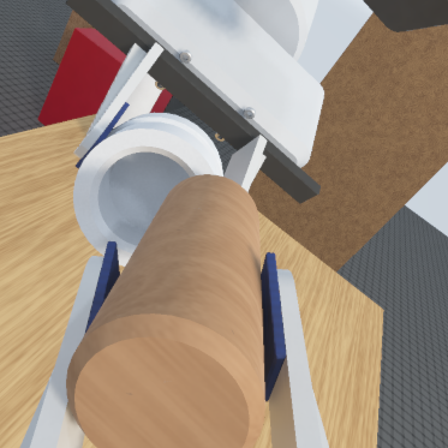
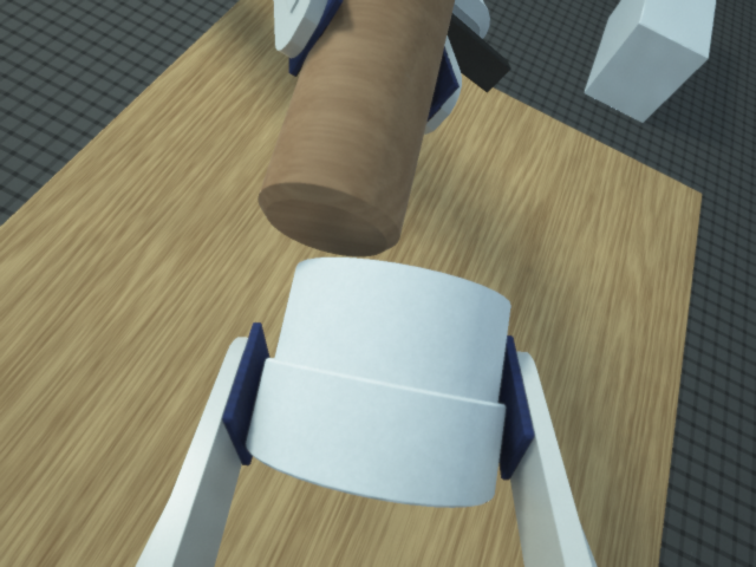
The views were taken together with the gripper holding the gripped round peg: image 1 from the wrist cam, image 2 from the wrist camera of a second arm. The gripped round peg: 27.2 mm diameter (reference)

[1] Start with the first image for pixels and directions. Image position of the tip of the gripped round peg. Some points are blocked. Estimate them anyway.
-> (209, 219)
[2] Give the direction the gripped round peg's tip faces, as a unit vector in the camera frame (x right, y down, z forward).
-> [0.15, -0.30, 0.94]
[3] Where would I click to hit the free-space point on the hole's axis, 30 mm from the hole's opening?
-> (127, 240)
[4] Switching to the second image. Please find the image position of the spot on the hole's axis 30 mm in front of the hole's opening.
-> (425, 158)
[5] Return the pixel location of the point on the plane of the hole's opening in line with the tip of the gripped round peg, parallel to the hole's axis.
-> (319, 264)
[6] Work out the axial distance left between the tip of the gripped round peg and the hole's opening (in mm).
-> 6
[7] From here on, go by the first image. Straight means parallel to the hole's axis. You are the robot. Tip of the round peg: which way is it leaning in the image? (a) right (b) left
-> a
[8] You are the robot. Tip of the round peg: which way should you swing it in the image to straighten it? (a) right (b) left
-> b
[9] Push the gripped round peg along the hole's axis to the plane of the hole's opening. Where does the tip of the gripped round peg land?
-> (209, 212)
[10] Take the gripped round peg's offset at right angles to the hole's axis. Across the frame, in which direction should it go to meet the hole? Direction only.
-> left
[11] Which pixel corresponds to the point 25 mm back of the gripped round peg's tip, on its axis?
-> (199, 259)
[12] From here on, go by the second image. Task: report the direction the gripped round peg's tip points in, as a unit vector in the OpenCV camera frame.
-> [-0.22, 0.93, -0.28]
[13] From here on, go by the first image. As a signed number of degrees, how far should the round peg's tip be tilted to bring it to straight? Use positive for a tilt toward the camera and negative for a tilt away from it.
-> -3.8°
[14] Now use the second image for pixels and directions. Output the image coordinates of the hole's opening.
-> (401, 290)
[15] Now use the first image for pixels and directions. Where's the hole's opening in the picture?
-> (146, 202)
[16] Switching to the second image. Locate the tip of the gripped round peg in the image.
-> (326, 231)
